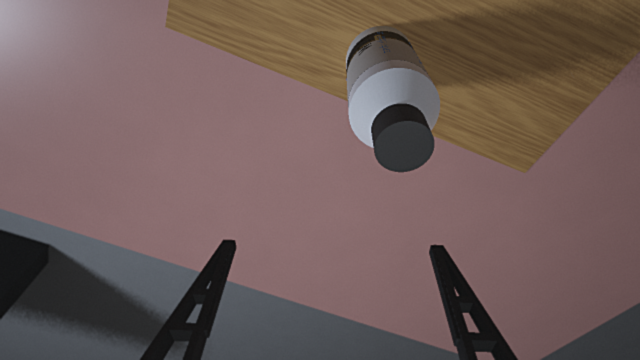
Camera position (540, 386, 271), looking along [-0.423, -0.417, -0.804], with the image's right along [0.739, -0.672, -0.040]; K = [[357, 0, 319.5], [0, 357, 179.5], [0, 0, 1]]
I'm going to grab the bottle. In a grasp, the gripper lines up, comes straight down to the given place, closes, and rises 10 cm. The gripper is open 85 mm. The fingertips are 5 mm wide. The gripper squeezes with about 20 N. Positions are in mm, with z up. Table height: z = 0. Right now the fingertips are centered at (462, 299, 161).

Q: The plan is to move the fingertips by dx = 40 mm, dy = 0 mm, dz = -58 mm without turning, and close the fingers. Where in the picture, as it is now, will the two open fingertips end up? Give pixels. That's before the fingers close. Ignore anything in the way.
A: (309, 128) and (472, 130)

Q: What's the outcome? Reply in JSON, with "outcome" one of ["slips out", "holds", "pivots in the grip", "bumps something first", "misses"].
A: {"outcome": "holds"}

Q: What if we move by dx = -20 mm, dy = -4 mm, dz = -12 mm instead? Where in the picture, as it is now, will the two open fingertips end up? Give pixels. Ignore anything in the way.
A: (222, 247) and (393, 251)
